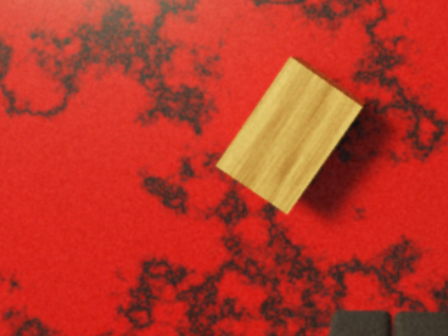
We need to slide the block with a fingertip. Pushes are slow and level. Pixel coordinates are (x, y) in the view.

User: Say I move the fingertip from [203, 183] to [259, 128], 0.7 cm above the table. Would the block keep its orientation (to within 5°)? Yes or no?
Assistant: No
